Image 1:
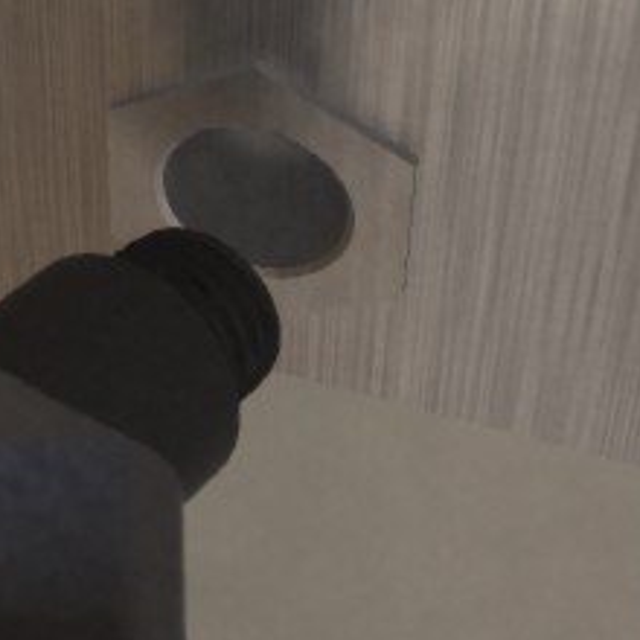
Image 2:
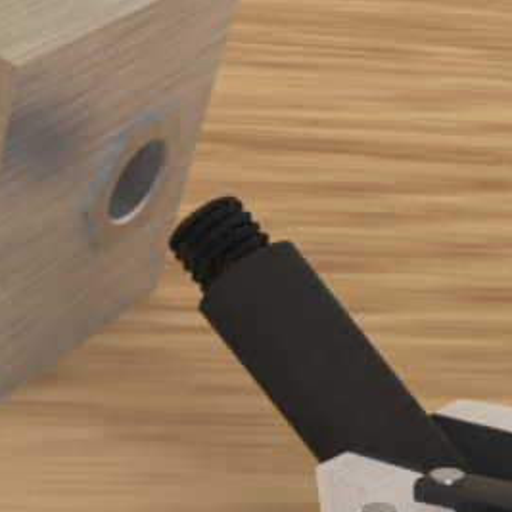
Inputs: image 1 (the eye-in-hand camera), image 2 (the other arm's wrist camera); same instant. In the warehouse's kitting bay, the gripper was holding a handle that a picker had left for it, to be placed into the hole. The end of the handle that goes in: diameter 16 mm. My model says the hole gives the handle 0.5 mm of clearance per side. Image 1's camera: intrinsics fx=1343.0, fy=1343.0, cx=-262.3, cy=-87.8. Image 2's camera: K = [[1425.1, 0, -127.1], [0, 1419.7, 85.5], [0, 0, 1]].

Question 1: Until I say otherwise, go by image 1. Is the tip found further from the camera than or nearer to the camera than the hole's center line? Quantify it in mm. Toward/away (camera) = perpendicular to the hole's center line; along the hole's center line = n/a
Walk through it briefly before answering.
Image 1: tip at (199, 307), hole at (250, 203)
Image 2: tip at (202, 222), hole at (138, 181)
Let g be the gap along the axis, d the offset away from image 1's camera, and s the offset to the right in image 1
s ≈ -1.4 mm
In image 1 it looks 10.3 mm out along the axis: 0.66 g + 0.75 d + 0.01 s = 10.3
In image 2 it looks 13.5 mm out along the axis: 0.93 g + 0.34 d - 0.16 s = 13.5
Solving: g = 13.6 mm, d = 1.8 mm
=> 1.8 mm further
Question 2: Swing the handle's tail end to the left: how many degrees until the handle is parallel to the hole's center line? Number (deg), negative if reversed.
-18
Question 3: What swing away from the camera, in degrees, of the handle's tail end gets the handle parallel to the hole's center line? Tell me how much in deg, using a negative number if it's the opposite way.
10
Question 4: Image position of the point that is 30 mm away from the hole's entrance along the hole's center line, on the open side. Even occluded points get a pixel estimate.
(174, 439)
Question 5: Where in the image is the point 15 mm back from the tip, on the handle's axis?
(111, 380)
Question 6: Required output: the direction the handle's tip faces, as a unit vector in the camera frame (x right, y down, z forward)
[0.72, -0.21, 0.67]
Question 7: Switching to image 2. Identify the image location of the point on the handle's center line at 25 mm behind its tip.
(288, 330)
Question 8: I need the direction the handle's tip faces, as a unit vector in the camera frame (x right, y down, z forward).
[-0.48, -0.71, 0.52]
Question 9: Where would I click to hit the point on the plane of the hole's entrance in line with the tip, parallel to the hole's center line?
(140, 186)
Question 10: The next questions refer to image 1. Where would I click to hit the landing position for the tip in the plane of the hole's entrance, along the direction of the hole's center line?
(232, 210)
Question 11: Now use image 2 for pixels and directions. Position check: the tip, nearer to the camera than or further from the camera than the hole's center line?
further
